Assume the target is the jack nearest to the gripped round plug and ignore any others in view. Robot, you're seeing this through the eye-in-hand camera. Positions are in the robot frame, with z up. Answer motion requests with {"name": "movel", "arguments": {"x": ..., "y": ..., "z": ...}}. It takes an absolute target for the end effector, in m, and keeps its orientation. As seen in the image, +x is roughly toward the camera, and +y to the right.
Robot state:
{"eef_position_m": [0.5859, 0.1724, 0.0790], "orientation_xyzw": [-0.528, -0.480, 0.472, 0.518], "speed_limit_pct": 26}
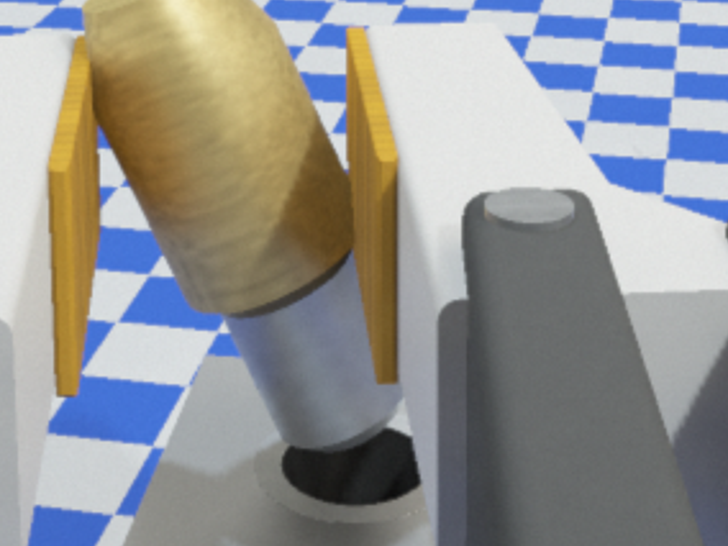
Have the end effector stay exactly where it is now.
{"name": "movel", "arguments": {"x": 0.5859, "y": 0.1724, "z": 0.0790}}
